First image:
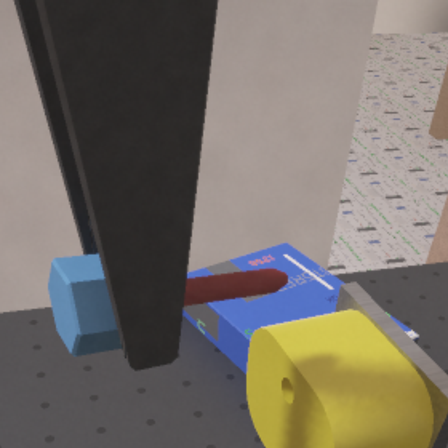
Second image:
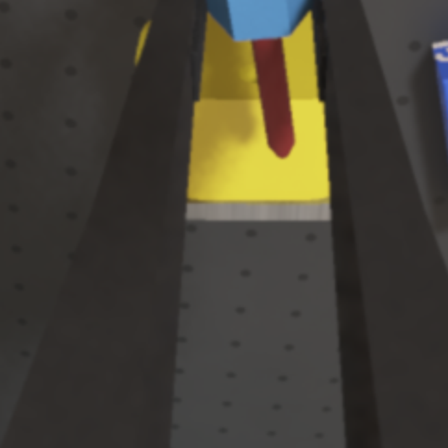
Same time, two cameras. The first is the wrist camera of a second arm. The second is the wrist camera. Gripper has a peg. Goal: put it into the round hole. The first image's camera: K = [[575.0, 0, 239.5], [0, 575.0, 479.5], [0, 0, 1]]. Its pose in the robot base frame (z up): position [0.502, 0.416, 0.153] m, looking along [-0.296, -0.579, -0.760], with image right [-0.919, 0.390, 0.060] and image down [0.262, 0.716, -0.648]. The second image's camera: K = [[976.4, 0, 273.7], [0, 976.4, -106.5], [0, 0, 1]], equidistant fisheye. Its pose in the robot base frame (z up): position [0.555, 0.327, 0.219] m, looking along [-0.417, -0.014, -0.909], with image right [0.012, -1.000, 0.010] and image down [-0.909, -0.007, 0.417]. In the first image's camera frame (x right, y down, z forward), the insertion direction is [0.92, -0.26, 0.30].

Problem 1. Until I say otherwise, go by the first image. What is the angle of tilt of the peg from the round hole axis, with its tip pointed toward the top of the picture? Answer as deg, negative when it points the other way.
-1
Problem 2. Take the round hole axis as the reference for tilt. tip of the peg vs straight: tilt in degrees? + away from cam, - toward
+9°
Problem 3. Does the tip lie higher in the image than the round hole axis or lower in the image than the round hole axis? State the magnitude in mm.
23.2 mm higher
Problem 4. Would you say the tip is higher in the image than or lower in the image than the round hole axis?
Higher
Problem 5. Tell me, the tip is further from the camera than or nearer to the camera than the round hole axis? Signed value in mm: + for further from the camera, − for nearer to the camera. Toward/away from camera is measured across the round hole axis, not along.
-12.8
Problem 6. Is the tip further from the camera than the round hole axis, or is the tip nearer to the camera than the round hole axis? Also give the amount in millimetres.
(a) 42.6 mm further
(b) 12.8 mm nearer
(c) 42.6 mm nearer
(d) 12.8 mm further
b
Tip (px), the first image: [284, 278]
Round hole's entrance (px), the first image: [287, 390]
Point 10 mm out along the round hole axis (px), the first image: [248, 400]
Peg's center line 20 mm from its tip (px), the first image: [197, 290]
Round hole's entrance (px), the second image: [255, 73]
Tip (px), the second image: [283, 153]
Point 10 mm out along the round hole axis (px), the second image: [255, 29]
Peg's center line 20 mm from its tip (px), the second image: [270, 65]
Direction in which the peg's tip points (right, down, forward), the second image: [0.10, 0.85, 0.52]
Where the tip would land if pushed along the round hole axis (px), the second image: [282, 161]
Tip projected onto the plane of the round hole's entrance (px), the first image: [292, 277]
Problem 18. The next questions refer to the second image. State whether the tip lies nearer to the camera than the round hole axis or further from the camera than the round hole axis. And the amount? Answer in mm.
26.0 mm nearer
